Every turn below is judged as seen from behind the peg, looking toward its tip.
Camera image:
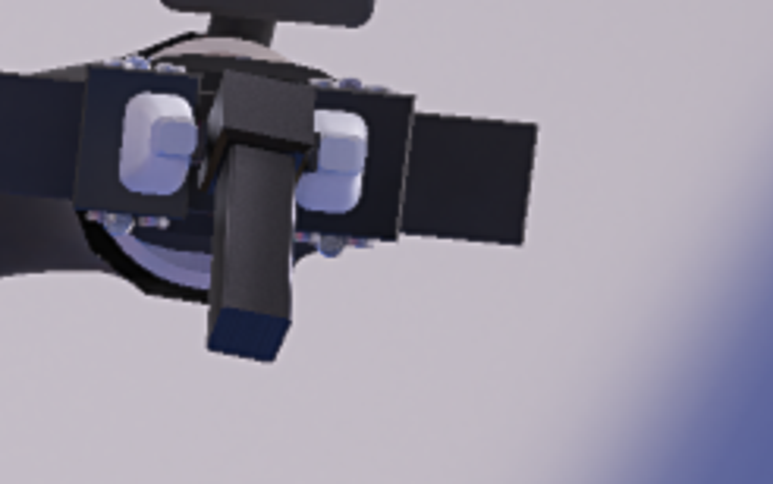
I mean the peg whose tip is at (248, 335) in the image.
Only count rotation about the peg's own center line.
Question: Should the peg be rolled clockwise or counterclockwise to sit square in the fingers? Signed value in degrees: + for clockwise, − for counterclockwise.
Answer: 8.0

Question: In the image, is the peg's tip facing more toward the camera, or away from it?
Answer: Toward

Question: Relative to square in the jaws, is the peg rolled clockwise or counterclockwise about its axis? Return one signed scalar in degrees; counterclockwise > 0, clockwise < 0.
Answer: 8.0
